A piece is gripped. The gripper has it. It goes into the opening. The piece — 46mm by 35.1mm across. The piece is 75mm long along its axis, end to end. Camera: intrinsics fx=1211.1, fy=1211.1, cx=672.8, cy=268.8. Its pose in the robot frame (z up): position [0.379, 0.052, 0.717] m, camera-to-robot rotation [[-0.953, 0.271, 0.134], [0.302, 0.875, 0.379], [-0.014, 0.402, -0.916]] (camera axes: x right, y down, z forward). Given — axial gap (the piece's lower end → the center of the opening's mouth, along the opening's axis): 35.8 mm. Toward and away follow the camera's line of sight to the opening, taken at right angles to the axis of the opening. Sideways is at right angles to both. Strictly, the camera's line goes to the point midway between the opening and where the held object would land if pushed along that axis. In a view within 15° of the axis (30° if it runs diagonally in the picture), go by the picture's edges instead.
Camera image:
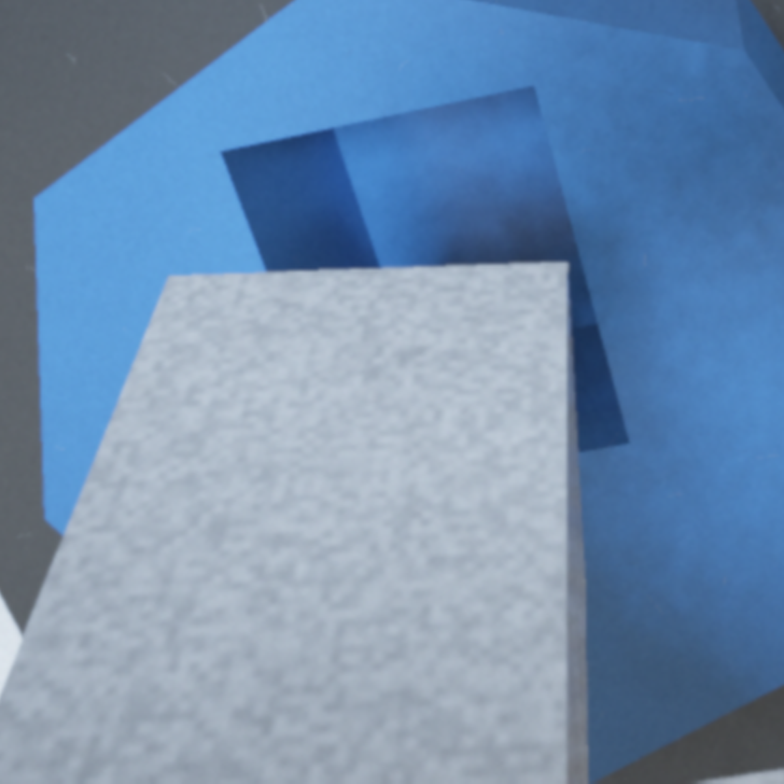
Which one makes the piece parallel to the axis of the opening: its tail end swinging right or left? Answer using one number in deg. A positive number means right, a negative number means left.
-10.6
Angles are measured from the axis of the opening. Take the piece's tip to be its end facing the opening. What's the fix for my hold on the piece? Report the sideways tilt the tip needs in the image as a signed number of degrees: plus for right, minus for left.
10.6°
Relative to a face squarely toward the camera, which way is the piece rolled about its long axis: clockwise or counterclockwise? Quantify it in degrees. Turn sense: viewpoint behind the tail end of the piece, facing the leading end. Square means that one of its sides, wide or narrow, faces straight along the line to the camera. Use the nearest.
counterclockwise, 12.8 degrees
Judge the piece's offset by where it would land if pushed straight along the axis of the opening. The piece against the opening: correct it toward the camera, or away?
away
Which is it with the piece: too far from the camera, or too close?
Too close to the camera, 3 mm.
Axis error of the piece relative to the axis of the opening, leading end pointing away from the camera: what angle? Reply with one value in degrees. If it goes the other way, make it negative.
-12.1
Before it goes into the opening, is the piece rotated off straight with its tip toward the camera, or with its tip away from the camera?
It's rotated with its tip toward the camera.
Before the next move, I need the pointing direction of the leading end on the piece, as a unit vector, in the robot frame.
[0.00, -0.28, -0.96]
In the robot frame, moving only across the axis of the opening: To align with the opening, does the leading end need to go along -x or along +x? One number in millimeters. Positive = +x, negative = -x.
4
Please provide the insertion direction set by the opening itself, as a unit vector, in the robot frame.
[0.00, 0.00, -1.00]
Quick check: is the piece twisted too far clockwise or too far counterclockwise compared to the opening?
clockwise
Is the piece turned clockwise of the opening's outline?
Yes.
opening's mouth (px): x=435, y=304
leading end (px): x=403, y=445
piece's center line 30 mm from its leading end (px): x=364, y=716
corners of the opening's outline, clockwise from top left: x=219, y=151, x=534, y=85, x=630, y=443, x=350, y=493
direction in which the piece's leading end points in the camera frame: [-0.07, -0.63, 0.78]
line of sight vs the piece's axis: 47.5 degrees
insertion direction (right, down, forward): [0.01, -0.40, 0.92]
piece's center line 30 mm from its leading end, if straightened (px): x=319, y=649
